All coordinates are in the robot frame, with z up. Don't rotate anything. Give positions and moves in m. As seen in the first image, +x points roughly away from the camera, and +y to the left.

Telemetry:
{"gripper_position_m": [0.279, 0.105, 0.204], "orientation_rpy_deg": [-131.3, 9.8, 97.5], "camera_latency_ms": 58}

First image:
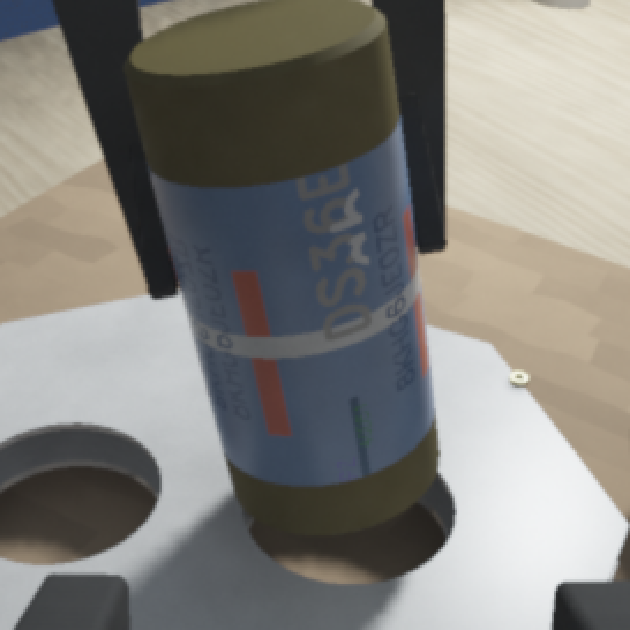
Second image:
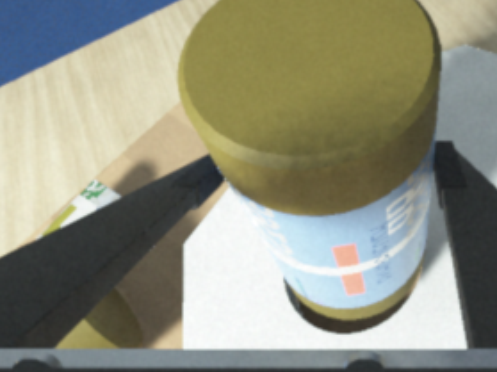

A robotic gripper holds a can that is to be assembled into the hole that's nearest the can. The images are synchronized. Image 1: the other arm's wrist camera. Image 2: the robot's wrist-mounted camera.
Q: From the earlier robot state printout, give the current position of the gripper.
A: [0.279, 0.105, 0.204]
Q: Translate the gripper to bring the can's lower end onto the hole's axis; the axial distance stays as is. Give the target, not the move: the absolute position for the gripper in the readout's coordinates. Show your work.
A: Now at [0.279, 0.105, 0.204]
Move by [0.000, -0.004, 0.000]
x: 0.279 + 0.000 = 0.279
y: 0.105 - 0.004 = 0.101
z: 0.204 + 0.000 = 0.204
=> [0.279, 0.101, 0.204]
